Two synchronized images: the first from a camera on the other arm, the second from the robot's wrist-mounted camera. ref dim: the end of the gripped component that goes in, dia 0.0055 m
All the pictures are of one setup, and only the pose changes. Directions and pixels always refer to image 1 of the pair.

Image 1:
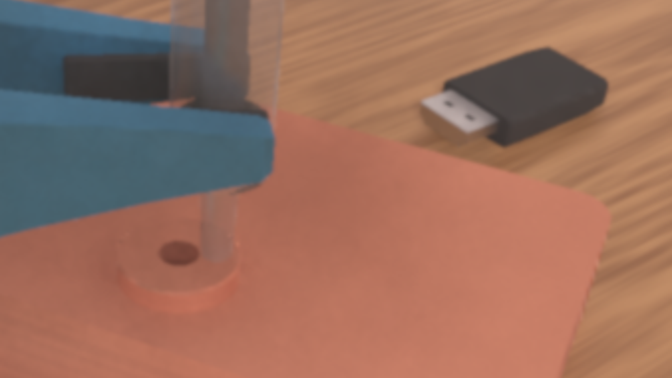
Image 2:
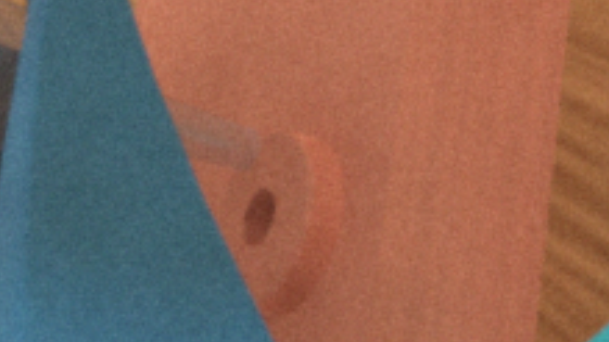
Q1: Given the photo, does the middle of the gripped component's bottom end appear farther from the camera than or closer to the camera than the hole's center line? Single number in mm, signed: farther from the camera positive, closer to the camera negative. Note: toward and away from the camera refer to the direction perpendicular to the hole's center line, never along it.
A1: -3
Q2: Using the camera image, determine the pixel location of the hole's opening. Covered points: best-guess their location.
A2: (178, 253)

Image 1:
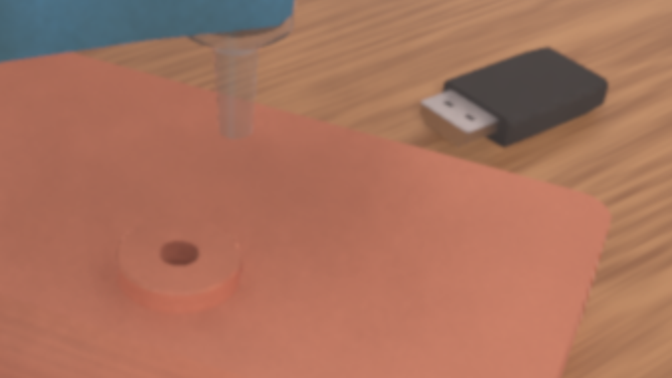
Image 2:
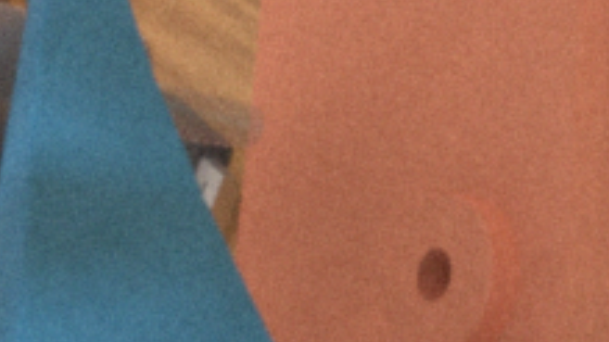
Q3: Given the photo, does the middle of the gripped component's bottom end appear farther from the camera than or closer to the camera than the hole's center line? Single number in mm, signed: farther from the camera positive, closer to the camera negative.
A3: -9
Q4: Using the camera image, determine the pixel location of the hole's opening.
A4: (178, 253)

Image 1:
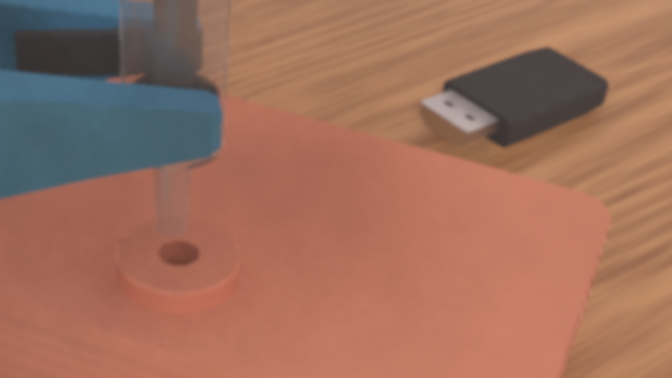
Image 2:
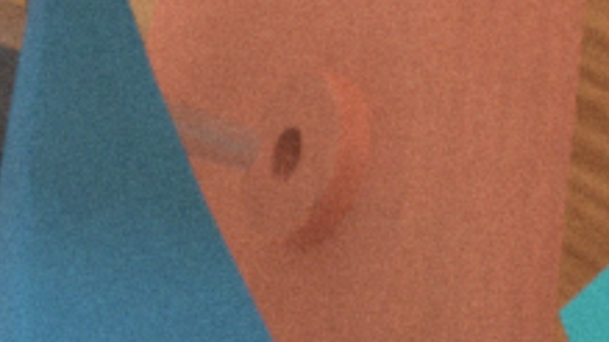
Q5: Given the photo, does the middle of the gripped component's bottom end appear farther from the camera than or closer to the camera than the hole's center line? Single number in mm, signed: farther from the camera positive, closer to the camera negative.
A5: 0
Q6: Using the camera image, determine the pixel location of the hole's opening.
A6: (178, 253)
